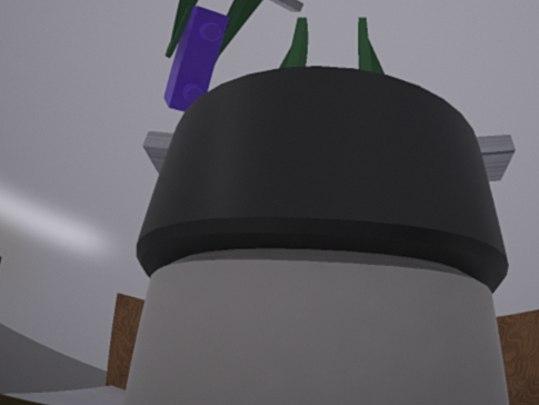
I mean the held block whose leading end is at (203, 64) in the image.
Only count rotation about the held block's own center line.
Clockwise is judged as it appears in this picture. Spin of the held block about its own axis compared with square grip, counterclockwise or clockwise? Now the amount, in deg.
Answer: 8° counterclockwise
